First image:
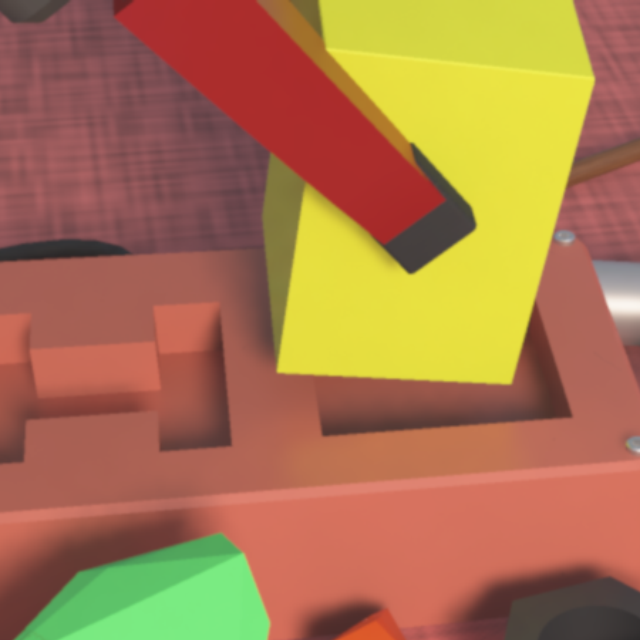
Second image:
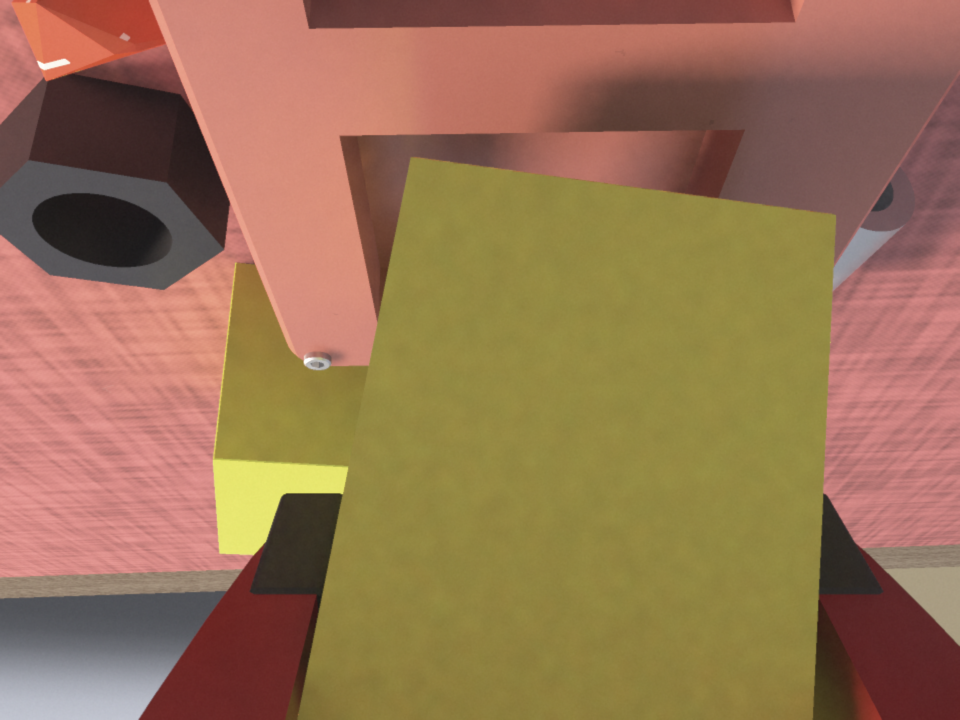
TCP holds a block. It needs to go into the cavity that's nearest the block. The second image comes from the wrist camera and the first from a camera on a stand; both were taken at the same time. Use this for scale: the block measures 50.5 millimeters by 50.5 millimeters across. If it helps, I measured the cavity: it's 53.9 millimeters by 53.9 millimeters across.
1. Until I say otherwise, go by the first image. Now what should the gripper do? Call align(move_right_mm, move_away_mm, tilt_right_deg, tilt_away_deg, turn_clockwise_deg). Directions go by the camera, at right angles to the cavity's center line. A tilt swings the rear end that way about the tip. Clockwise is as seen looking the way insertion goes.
align(10.5, -7.3, -10, 9, 0)
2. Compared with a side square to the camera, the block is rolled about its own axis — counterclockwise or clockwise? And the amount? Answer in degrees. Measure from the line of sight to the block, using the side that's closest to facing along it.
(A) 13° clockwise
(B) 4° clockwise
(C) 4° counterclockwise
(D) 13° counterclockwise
D
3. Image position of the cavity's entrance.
(433, 356)
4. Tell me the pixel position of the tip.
(384, 299)
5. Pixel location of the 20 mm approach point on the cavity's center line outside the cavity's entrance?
(432, 280)
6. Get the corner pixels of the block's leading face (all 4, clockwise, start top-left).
(262, 217), (480, 234), (510, 385), (276, 373)
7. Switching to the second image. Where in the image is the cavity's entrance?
(531, 245)
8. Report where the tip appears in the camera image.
(596, 267)
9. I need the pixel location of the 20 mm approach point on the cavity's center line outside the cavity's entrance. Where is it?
(537, 357)
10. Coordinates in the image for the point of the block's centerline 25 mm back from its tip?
(575, 435)
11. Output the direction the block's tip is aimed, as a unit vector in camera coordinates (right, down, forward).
[0.16, -0.94, 0.29]
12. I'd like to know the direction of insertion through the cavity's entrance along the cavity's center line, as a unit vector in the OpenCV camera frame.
[-0.02, -0.90, 0.44]
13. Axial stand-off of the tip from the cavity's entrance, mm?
10.4 mm
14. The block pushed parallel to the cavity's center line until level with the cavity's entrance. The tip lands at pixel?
(591, 208)
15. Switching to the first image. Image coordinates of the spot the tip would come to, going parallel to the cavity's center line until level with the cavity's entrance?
(385, 338)
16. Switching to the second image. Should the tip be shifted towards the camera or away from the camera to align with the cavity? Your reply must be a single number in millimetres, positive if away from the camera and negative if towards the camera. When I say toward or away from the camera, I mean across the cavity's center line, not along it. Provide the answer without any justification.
8.6
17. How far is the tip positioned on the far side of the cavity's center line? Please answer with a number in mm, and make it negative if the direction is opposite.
-8.6
